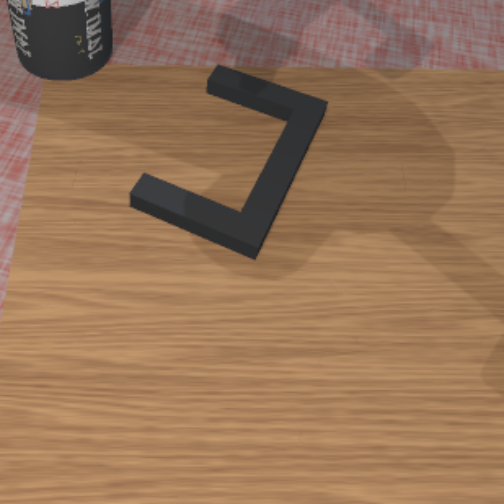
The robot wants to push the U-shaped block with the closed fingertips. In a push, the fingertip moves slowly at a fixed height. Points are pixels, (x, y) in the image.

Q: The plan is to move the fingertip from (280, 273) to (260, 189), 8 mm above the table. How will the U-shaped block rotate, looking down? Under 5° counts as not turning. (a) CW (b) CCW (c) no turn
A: a
